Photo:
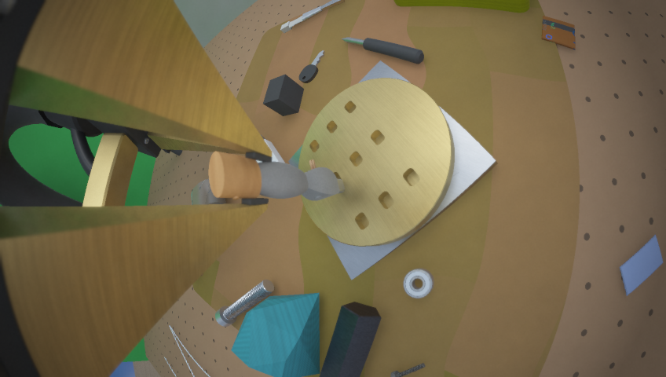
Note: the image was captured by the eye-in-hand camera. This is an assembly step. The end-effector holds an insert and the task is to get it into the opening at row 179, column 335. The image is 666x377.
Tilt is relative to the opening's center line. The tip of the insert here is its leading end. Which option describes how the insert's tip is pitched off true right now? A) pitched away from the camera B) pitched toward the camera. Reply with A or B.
A
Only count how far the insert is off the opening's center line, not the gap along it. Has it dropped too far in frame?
Yes
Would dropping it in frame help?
No
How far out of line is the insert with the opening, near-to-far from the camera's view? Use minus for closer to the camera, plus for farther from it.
-6 mm
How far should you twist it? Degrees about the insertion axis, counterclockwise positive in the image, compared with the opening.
+23
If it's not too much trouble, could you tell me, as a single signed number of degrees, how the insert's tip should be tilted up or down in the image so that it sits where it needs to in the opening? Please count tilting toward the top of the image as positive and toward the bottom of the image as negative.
-6°
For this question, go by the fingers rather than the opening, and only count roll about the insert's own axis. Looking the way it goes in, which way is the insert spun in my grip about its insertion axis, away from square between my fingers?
Counterclockwise
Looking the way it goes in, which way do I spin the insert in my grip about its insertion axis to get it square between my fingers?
Clockwise
